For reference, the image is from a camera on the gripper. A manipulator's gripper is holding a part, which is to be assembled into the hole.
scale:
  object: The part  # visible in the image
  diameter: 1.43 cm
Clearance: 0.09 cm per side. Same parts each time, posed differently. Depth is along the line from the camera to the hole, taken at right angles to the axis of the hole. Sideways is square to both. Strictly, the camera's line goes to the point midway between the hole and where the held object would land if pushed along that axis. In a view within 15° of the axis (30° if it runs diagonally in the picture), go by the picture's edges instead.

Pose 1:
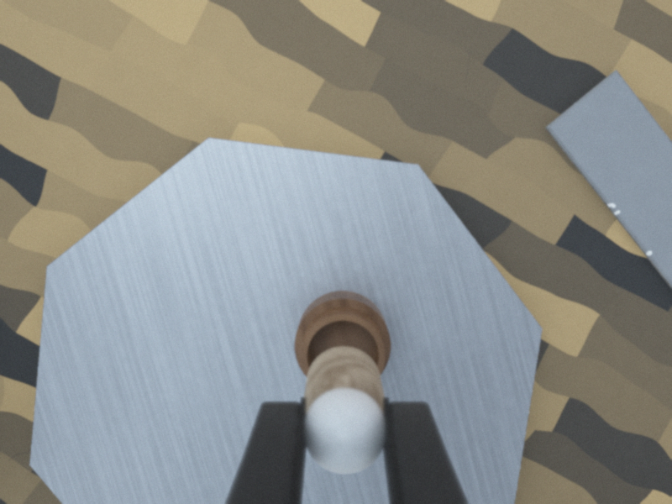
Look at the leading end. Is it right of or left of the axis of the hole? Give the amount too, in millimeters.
0.0 mm

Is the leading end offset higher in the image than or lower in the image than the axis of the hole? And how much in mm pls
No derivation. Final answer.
0.0 mm

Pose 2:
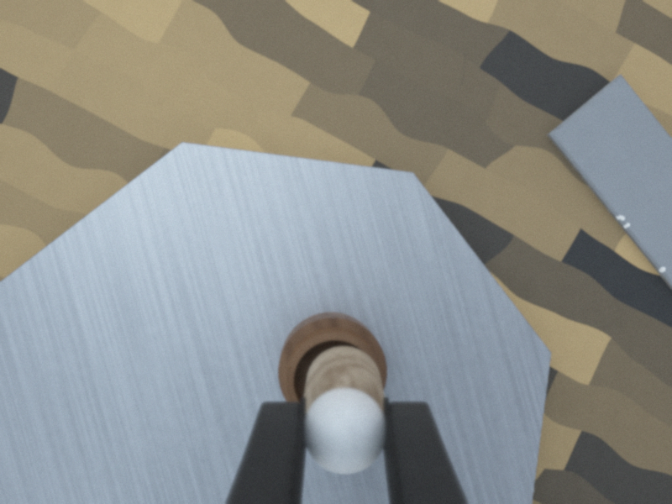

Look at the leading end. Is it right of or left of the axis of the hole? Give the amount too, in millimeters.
Right, 1.7 mm

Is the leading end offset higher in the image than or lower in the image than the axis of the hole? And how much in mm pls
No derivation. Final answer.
Higher, 0.1 mm

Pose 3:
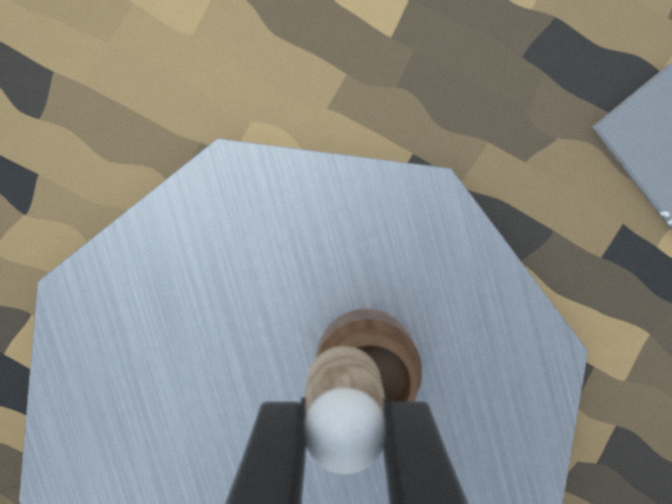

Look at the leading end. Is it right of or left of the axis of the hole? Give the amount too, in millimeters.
Left, 5.2 mm

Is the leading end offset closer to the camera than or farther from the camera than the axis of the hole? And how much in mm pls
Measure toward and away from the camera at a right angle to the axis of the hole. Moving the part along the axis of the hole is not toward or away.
Closer, 2.0 mm

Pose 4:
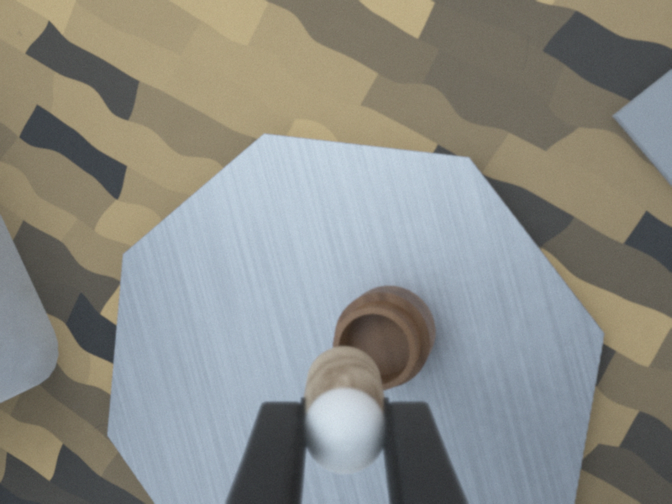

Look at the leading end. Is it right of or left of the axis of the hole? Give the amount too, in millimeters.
Left, 1.9 mm

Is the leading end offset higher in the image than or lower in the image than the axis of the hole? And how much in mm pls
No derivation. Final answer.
Lower, 1.7 mm

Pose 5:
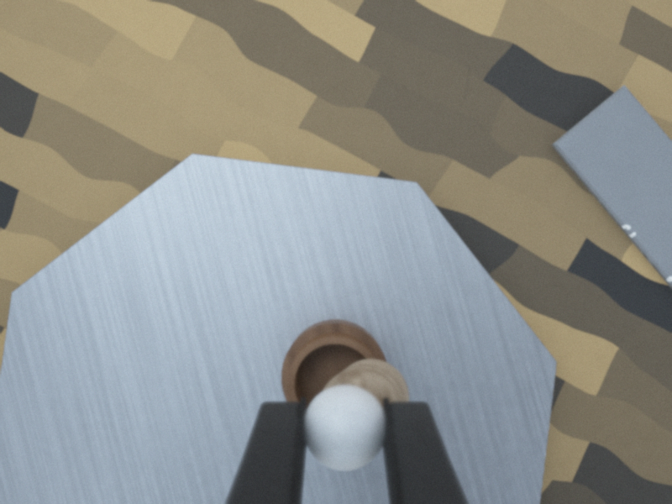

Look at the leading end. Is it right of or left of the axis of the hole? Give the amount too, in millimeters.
Right, 7.3 mm

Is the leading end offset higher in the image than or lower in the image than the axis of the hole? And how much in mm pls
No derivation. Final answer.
Lower, 1.6 mm

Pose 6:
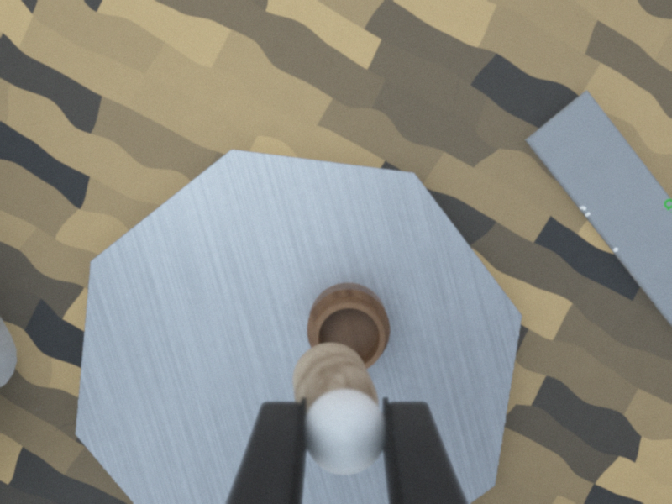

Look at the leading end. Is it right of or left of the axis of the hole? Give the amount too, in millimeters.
Left, 4.5 mm

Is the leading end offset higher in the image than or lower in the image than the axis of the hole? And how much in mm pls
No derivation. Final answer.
Higher, 3.2 mm

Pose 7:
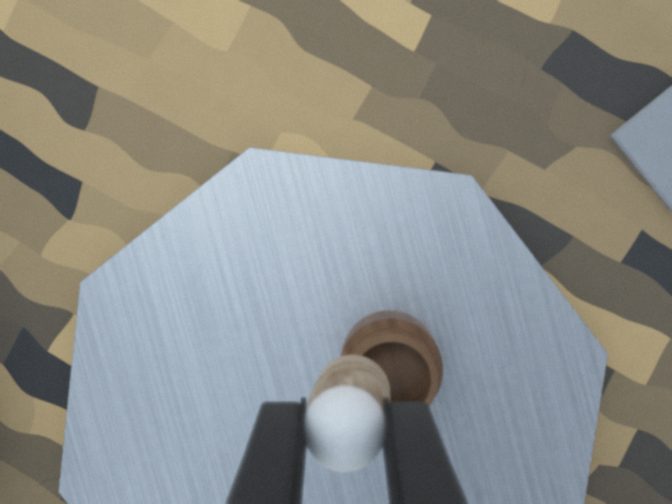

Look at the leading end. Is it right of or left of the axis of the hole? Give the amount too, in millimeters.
Left, 7.8 mm

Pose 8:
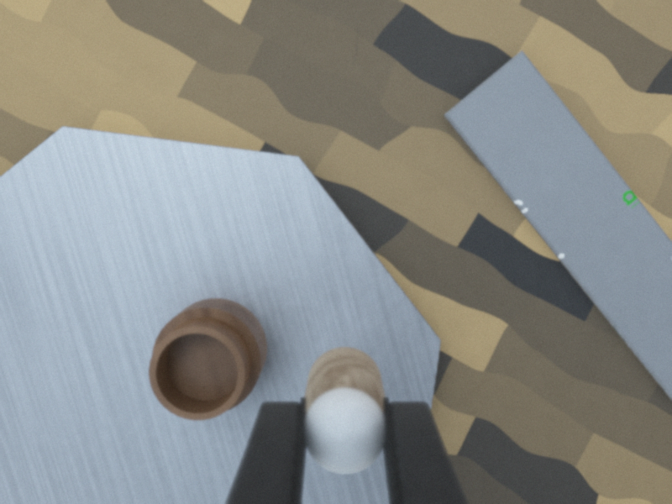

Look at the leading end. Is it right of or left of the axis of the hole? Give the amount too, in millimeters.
Right, 27.7 mm
